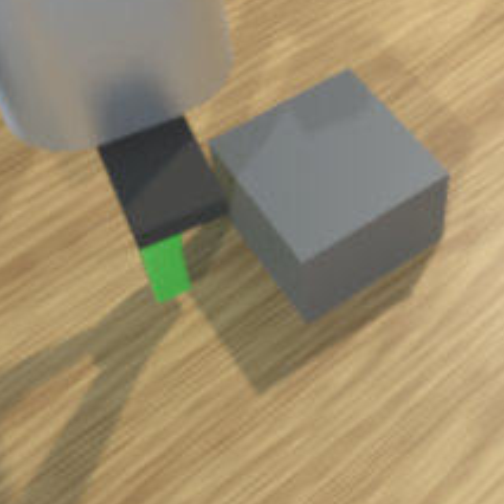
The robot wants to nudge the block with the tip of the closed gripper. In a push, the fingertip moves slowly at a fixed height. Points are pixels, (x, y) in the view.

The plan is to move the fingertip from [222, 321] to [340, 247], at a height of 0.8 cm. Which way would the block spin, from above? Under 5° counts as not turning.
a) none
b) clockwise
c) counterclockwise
c

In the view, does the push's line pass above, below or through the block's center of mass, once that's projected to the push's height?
Below it

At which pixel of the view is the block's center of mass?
[328, 191]
